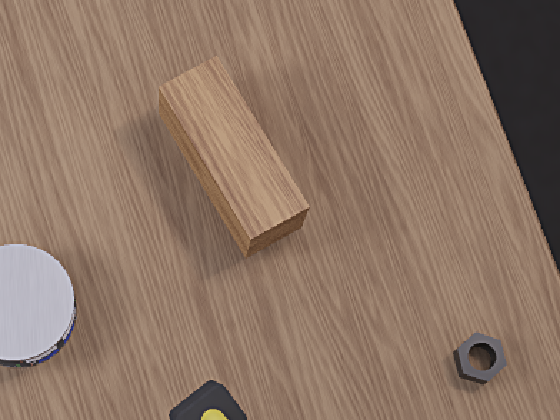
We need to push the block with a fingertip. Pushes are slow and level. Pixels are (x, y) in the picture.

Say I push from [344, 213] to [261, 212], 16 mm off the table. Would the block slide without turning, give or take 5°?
No
